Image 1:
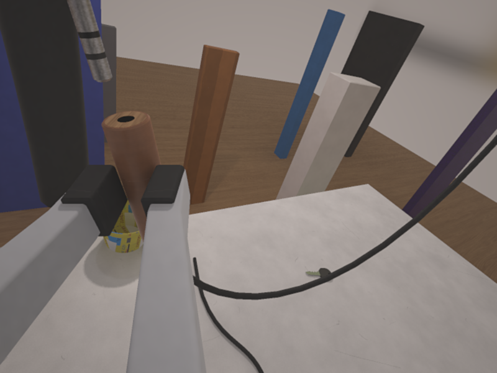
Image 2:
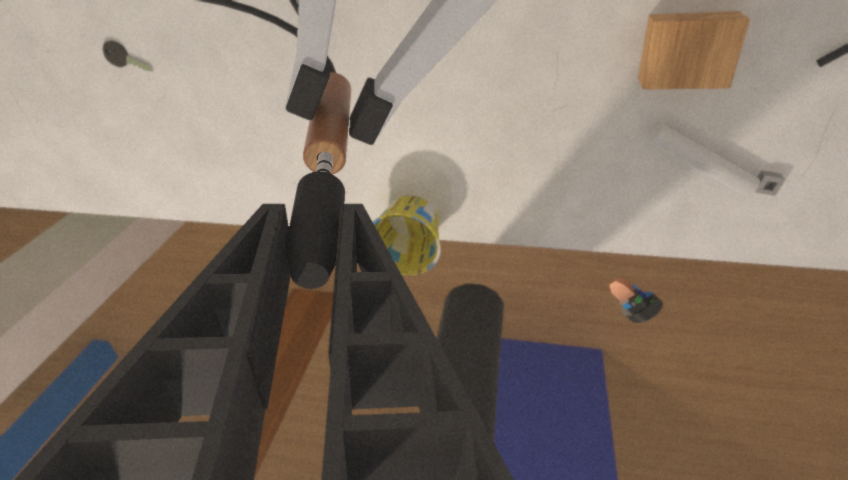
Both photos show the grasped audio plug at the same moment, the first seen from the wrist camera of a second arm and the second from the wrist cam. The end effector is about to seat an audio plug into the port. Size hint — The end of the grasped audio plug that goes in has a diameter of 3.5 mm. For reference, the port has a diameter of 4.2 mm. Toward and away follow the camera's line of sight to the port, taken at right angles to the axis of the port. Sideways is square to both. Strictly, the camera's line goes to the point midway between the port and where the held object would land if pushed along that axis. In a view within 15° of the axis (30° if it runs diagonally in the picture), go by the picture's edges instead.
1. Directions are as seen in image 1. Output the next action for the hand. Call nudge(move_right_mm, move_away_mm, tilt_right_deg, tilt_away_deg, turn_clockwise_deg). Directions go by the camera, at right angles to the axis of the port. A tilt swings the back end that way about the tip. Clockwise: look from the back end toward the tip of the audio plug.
nudge(2.1, 7.8, 0, 0, 0)
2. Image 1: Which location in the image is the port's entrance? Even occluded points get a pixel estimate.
(125, 119)
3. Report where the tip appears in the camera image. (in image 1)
(103, 80)
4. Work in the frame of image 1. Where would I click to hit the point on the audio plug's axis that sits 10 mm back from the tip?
(85, 22)
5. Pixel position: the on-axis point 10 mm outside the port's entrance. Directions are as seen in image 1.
(113, 77)
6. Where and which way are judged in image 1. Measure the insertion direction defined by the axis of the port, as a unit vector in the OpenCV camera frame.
[0.00, 0.79, 0.61]
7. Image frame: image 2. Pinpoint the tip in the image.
(325, 156)
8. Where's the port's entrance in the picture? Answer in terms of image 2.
(324, 158)
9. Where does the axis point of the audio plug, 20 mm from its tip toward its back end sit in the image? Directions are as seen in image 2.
(318, 208)
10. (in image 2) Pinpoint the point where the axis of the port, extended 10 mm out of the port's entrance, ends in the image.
(321, 179)
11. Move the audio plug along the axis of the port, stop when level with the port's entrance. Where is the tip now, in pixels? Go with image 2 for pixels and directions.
(329, 132)
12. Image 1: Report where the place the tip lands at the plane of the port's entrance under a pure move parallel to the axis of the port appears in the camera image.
(120, 133)
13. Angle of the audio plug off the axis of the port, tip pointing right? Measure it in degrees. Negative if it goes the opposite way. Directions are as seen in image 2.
0
